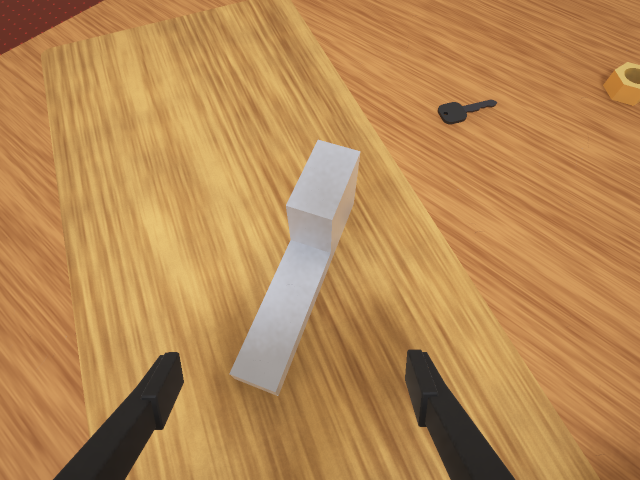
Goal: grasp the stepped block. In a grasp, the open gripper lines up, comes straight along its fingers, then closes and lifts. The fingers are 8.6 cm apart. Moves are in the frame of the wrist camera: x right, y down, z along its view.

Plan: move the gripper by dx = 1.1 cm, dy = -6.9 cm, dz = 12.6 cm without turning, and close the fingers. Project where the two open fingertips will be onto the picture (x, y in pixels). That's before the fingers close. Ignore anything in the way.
(259, 211) and (382, 209)

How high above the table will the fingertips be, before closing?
2.1 cm

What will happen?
It's held firmly, and lifts cleanly.

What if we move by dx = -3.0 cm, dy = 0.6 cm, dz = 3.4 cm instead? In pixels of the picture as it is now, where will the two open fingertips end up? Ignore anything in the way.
(143, 356) and (327, 354)

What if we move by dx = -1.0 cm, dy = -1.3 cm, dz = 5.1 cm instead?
(197, 311) and (365, 309)
